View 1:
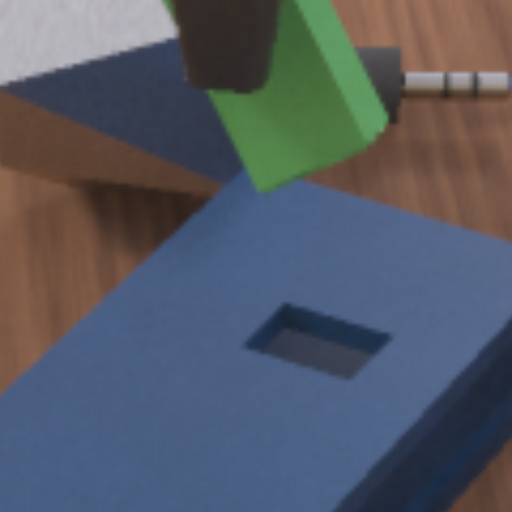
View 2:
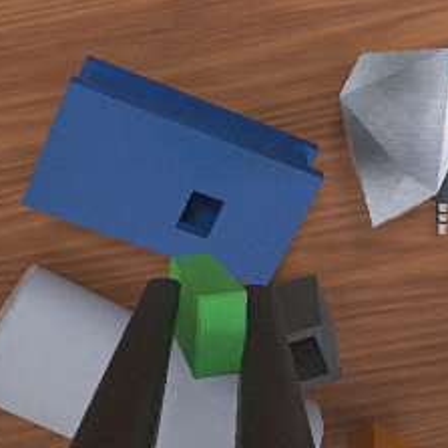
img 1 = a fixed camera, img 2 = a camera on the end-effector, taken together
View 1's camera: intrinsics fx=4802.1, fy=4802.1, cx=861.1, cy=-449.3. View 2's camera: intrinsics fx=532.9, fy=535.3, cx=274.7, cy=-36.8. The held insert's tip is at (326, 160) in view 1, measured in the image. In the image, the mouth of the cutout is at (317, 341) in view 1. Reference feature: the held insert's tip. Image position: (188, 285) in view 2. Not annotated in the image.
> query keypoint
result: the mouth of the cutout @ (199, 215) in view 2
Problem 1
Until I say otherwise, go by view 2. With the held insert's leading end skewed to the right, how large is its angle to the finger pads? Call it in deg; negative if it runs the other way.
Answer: -15

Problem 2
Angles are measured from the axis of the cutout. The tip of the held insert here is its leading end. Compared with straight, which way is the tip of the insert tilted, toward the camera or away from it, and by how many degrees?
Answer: Away from the camera, 32°

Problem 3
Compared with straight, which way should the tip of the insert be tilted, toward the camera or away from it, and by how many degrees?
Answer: Toward the camera, 32°

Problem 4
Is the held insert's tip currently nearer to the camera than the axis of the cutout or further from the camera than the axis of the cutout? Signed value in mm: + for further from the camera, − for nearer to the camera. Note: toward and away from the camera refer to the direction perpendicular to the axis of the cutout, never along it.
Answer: 1

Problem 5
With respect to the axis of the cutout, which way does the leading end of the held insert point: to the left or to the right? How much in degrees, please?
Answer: Left, 13°

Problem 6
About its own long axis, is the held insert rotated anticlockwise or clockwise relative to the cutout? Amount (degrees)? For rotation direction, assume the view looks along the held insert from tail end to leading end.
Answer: Anticlockwise, 18°

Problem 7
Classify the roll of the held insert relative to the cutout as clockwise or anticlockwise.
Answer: Anticlockwise
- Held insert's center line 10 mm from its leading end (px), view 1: (285, 78)
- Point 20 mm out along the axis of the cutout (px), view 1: (320, 185)
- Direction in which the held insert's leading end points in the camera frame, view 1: [0.43, 0.90, 0.08]
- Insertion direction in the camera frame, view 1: [-0.06, 0.91, 0.42]
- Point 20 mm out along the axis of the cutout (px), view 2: (191, 271)
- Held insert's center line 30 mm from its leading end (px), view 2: (218, 328)
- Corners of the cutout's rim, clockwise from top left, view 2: (193, 190), (225, 202), (206, 239), (175, 227)
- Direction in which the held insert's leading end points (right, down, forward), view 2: [-0.34, 0.26, 0.90]
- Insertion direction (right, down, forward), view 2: [-0.03, -0.25, 0.97]
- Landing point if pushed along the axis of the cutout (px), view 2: (198, 217)
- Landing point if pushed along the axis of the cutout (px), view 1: (323, 343)
